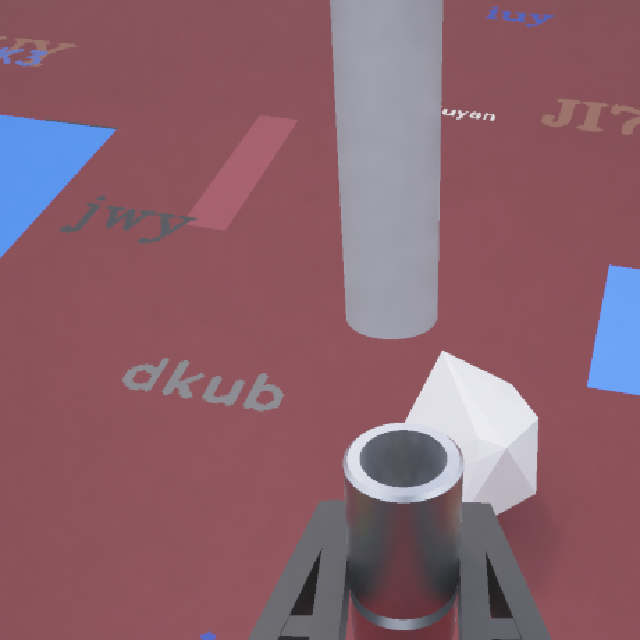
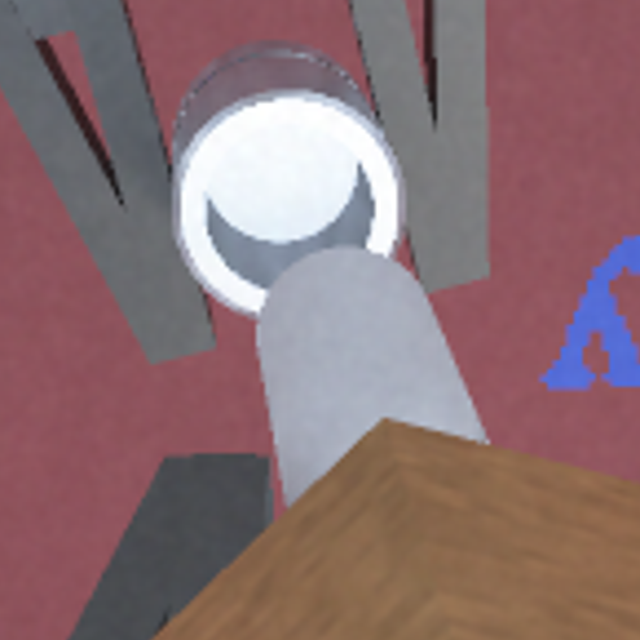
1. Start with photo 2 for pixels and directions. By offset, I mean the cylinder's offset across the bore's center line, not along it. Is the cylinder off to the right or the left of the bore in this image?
The right
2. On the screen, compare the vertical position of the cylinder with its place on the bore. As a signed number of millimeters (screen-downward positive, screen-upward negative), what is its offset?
+3.3 mm
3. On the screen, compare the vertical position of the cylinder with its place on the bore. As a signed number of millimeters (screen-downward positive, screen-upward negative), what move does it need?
-3.3 mm
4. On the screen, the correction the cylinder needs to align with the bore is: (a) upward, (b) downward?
(a) upward
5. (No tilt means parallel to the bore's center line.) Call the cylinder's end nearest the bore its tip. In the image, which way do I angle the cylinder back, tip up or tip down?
Tip down
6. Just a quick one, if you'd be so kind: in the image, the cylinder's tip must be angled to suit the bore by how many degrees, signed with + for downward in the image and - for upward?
+3°
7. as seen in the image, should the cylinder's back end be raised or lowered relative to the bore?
it should be raised.
